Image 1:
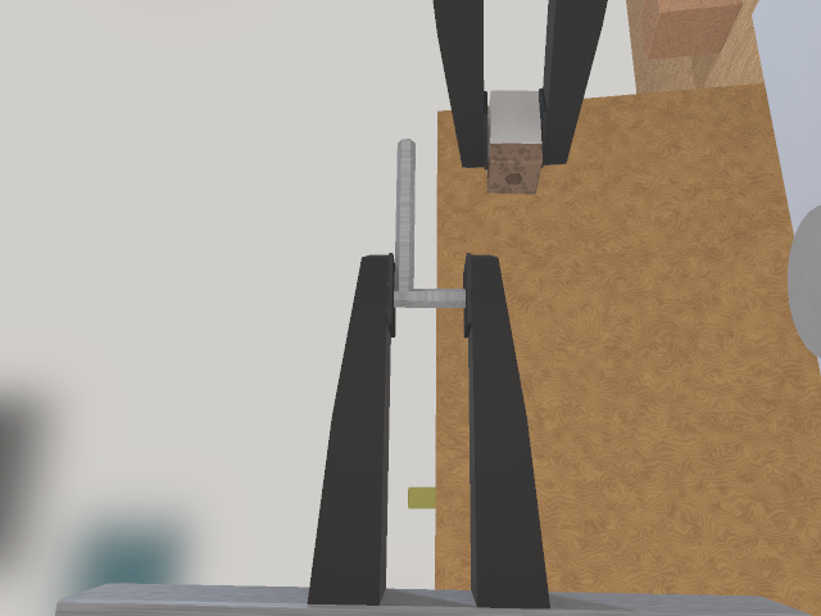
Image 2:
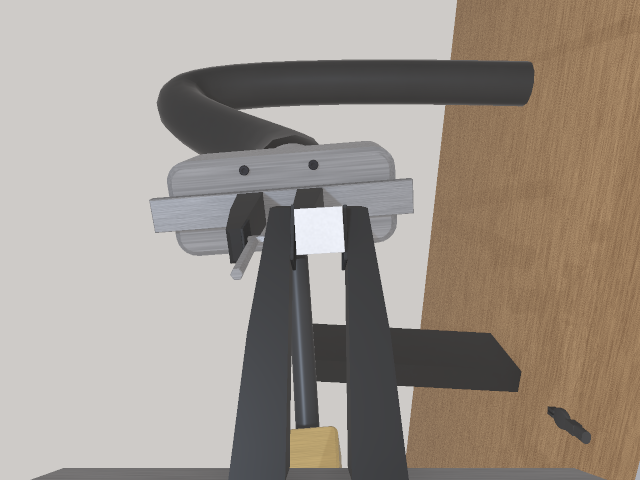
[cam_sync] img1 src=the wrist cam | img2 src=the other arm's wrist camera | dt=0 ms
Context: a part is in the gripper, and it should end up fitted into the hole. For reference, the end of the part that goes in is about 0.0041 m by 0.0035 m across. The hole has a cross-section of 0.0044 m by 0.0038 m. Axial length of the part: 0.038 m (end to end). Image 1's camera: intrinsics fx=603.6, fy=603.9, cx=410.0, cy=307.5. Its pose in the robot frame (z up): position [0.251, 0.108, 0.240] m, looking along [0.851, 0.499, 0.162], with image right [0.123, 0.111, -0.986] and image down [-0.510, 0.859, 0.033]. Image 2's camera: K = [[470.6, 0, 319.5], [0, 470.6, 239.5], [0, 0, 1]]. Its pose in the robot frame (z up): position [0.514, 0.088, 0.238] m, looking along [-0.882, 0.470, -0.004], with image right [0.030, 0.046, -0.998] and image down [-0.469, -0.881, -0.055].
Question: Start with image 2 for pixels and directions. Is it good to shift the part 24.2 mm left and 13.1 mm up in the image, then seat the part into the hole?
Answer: No. That move goes the wrong way. Swing the part's back end 15 degrees down in the image, pivoting on its tip. Move the part 24.2 mm right and 13.1 mm up in the image. Then push it straight in.
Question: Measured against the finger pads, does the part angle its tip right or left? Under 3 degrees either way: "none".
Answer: none
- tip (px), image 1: [406, 142]
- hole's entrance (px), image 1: [513, 178]
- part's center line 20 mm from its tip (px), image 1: [405, 225]
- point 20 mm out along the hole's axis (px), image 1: [515, 247]
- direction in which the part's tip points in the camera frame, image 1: [0.01, -0.96, 0.26]
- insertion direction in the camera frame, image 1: [0.07, -0.86, 0.50]
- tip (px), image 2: [236, 274]
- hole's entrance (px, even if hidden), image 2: [317, 230]
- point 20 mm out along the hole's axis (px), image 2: [317, 230]
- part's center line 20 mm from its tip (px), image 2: [247, 254]
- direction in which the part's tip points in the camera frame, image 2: [-0.01, 0.28, -0.96]
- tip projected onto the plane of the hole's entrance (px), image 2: [236, 274]
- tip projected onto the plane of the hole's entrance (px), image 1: [406, 140]
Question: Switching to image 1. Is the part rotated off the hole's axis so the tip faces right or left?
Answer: left
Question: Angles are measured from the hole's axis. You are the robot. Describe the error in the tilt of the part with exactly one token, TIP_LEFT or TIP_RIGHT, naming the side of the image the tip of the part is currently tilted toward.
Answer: TIP_LEFT
